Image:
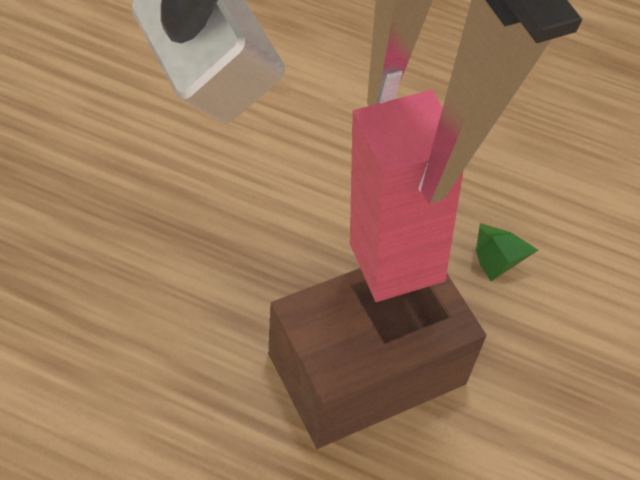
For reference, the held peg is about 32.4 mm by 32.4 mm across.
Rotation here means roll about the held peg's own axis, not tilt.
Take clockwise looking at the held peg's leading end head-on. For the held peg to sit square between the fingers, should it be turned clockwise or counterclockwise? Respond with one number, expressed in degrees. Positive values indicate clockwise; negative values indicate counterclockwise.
6.7
